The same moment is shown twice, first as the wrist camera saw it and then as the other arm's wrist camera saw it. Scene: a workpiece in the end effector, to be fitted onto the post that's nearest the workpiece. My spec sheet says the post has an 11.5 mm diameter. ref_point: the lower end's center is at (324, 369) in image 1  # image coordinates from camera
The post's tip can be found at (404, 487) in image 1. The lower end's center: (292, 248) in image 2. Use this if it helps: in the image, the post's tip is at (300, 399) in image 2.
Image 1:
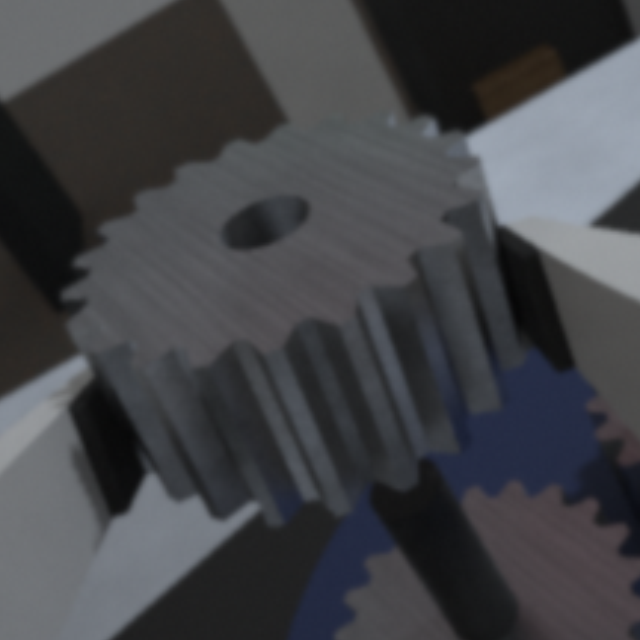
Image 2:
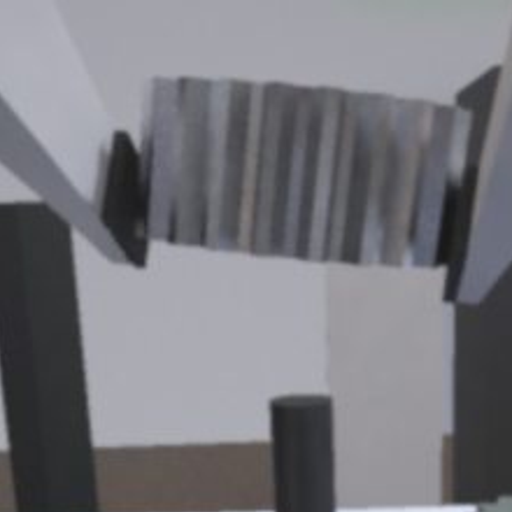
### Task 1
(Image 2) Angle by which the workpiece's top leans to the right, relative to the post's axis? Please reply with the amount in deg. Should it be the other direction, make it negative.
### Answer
8.3

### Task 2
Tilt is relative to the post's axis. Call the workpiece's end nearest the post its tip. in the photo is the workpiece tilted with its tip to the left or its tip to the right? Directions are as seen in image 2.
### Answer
left

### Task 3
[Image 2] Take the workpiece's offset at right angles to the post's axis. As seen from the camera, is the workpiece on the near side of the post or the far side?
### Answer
near

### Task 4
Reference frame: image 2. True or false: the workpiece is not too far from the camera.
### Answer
True

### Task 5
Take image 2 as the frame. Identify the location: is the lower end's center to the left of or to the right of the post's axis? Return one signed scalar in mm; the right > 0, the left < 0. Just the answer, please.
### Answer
-1

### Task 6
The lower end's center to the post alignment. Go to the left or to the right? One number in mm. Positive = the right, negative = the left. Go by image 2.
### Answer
1

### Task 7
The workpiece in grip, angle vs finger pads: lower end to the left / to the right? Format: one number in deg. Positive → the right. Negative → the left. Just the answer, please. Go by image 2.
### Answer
0.0

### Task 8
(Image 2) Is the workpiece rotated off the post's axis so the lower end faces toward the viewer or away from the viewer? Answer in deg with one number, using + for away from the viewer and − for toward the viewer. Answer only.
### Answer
0.9
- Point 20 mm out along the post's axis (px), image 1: (345, 393)
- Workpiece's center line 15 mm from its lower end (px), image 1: (287, 279)
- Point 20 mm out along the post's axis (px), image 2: (296, 285)
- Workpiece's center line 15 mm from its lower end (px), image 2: (301, 155)
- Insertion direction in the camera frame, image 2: [0.05, 0.95, 0.31]
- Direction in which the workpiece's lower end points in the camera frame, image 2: [-0.09, 0.94, 0.32]
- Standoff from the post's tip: 26 mm
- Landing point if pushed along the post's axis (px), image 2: (297, 401)
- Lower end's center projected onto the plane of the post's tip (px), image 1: (404, 495)

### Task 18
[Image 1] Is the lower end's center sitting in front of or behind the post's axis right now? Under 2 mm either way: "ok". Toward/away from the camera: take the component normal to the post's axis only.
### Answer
ok

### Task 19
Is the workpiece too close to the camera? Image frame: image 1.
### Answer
Yes.
